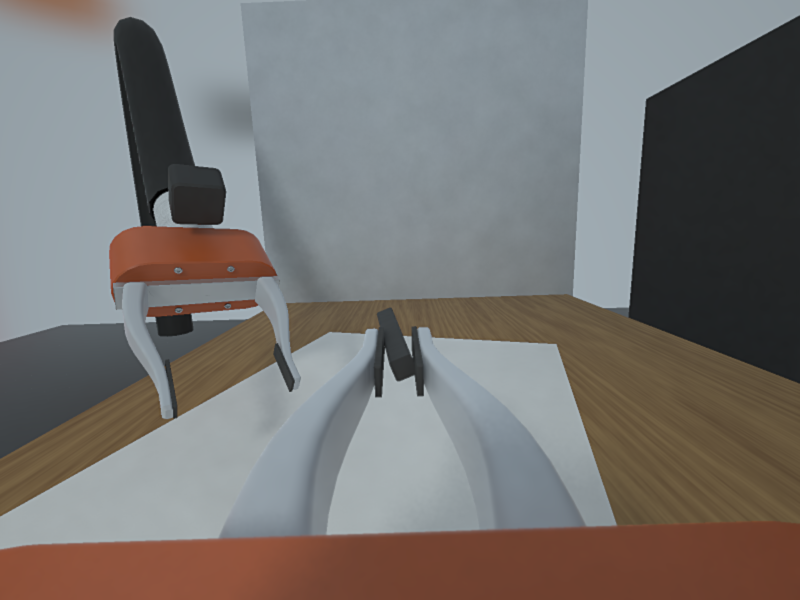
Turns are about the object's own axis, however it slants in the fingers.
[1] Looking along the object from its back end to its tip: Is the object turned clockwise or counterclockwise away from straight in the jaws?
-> counterclockwise
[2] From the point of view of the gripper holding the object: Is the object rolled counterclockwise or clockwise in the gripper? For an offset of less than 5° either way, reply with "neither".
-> counterclockwise
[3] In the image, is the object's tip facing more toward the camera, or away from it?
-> away
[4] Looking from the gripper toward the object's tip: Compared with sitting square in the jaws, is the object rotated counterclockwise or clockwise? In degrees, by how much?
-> counterclockwise, 20°
